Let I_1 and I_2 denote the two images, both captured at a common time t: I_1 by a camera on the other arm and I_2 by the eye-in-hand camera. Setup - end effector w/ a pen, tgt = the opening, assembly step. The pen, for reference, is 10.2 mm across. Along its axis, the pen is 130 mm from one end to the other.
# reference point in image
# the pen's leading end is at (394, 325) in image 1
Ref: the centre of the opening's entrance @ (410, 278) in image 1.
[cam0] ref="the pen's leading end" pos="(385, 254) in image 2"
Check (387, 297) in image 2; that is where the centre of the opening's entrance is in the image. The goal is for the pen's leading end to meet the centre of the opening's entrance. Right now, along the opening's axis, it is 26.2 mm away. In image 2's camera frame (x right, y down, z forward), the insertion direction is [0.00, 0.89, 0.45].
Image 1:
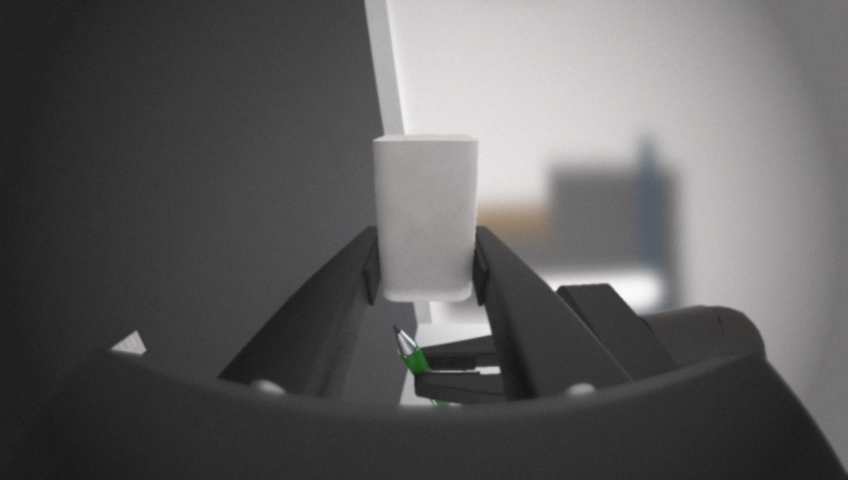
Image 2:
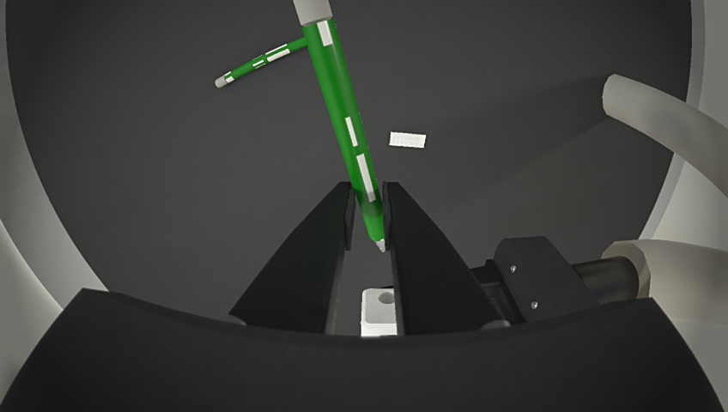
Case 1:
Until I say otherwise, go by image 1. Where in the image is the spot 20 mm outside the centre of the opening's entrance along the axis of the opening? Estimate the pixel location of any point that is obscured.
(411, 318)
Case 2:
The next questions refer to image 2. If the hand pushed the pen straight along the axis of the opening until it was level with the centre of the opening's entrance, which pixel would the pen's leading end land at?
(383, 287)
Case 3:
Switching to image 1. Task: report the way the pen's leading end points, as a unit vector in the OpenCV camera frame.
[-0.28, -0.78, -0.56]
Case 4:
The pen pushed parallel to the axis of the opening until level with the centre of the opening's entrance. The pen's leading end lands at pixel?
(391, 275)
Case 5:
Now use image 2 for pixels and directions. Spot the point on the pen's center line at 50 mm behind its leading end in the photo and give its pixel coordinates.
(365, 185)
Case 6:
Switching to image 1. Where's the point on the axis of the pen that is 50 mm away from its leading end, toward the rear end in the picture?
(425, 377)
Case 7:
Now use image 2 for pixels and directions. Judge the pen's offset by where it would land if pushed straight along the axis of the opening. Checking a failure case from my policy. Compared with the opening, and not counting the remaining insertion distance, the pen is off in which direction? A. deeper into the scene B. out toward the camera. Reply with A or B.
A
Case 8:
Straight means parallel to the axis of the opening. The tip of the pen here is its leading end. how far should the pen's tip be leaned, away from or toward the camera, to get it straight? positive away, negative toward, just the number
-17°
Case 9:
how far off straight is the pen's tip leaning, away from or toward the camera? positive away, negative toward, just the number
+17°
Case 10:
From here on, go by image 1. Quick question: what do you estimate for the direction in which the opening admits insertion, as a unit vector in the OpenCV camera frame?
[0.00, -0.92, -0.39]
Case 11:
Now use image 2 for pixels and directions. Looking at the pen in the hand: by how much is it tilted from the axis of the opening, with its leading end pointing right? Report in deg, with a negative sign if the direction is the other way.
11
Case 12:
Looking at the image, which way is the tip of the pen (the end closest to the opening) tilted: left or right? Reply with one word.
right
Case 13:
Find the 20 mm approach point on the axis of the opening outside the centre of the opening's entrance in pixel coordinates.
(389, 272)
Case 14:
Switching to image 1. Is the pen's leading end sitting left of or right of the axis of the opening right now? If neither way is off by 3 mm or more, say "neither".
Left
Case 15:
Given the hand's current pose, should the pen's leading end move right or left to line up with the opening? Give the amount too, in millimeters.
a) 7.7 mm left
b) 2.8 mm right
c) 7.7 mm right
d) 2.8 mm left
c
